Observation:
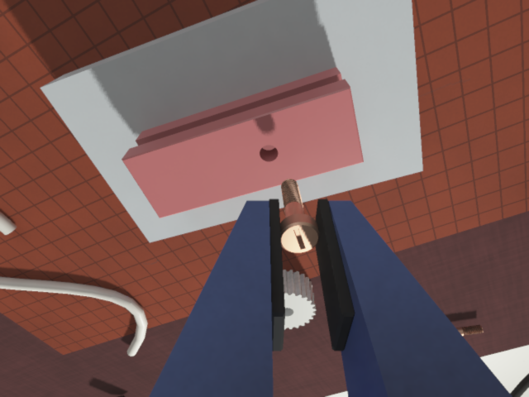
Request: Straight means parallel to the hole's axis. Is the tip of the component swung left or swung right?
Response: It's swung left.

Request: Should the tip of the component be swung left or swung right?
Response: It should be swung right.

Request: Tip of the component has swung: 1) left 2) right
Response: 1

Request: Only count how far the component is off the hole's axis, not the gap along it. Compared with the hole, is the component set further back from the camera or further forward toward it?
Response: Further back

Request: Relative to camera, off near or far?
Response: Far

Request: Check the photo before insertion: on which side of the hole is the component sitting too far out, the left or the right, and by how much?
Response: The right, 5.3 mm
